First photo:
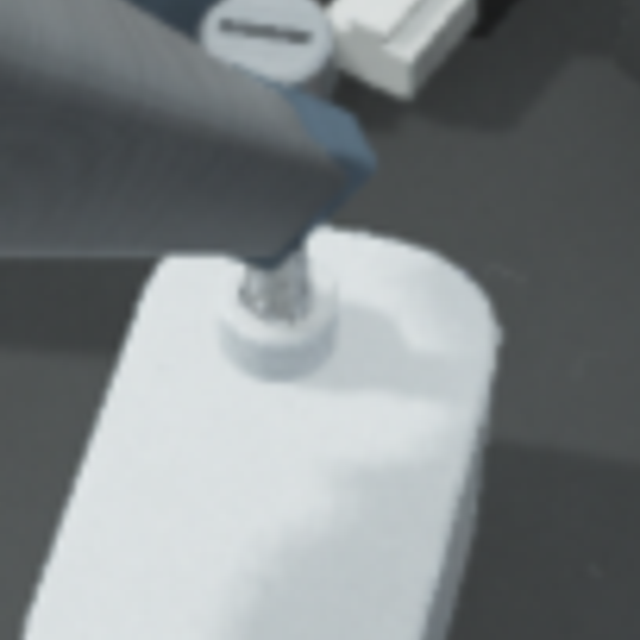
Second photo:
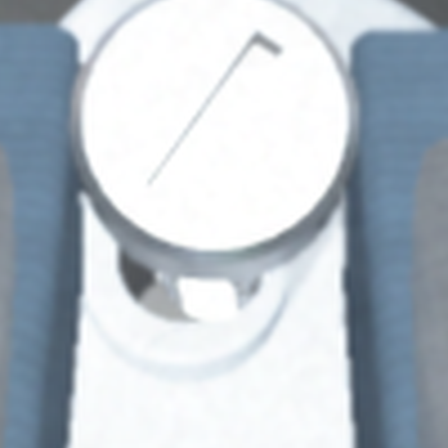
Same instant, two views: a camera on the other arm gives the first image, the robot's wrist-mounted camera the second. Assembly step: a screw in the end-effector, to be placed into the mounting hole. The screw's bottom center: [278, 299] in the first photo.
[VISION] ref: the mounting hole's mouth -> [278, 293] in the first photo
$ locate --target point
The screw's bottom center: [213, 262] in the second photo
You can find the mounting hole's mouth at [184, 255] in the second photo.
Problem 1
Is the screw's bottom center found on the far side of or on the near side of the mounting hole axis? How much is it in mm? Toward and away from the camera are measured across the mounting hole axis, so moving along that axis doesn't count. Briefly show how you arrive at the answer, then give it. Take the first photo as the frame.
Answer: The first photo: bottom at [278, 299], mounting hole at [278, 293]
The second photo: bottom at [213, 262], mounting hole at [184, 255]
Let g be the gap along the axis, d the offset away from the first photo's camera, and s the offset to the right in the first photo
s ≈ 0.0 mm
In the first photo it looks -0.5 mm out along the axis: 0.64 g + 0.77 d = -0.5
In the second photo it looks 1.5 mm across the axis (right is positive): -0.9 d + 0.45 s = 1.5
Solving: g = 1.2 mm, d = -1.7 mm
=> 1.7 mm to the near side

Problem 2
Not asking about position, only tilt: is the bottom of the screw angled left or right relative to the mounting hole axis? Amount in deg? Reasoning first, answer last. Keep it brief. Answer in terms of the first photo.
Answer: Bottom at [278, 299]
30 mm back along its center line: [267, 77]
If it were straight, that would be at [288, 69]
The difference has a component of 20.7 px left
At about 11.93 px/mm, that's 20.7 / 11.93 = 1.7 mm
Its tail end leans asin(1.7 / 30) = 3° that way, so its bottom points right
=> 3° right

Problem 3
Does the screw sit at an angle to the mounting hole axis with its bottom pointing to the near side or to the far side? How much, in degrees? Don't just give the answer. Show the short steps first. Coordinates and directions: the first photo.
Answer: If it were straight, the screw would be seen about 40° from end-on
It's seen about 38° from end-on
Its tail end leans 40 - 38 = 2° to the near side, so its bottom points to the far side
=> 2° to the far side

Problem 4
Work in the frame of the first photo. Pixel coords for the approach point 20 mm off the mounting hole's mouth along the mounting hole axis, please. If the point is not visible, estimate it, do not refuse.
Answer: [284, 146]

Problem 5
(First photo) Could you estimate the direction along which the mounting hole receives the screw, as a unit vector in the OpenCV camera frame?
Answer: [0.05, 0.56, 0.83]

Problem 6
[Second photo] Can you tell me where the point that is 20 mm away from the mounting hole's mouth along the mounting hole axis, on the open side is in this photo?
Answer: [178, 155]

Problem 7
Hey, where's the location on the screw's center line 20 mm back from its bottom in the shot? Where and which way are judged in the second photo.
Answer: [214, 190]

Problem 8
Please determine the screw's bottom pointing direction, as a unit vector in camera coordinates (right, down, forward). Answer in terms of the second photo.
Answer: [-0.01, 0.31, 0.95]

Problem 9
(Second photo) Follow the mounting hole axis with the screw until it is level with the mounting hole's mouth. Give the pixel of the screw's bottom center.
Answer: [213, 267]

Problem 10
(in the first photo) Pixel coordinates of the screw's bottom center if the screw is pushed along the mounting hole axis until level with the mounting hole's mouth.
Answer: [278, 307]

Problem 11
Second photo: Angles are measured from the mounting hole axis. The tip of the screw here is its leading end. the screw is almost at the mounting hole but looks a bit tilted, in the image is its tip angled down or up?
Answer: its tip is angled up.

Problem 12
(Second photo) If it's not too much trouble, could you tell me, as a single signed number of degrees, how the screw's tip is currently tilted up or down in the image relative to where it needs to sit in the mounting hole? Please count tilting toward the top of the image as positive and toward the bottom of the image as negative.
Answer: +4°
